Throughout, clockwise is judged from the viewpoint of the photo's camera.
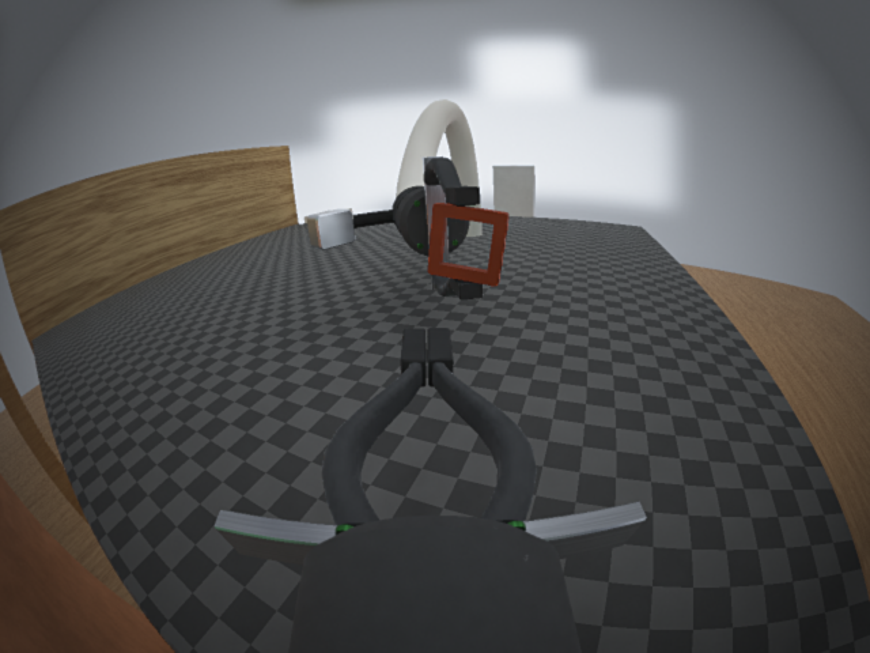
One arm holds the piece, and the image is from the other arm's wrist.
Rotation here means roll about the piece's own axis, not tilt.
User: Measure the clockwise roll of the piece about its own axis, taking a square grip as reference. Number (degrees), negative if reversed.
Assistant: 8.8

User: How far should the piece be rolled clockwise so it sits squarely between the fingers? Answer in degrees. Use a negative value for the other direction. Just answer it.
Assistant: -8.8
